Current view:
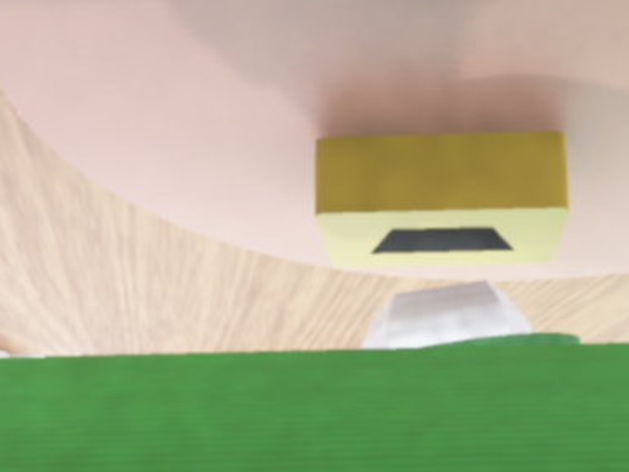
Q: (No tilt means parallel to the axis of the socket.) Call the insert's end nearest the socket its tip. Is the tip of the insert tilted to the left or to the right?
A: The tip is tilted to the left.
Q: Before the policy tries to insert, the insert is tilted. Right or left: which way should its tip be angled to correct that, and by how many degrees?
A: Right, 8 degrees
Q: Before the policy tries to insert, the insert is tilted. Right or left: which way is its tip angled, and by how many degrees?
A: Left, 8 degrees
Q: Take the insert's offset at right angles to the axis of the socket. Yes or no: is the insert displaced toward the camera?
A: Yes
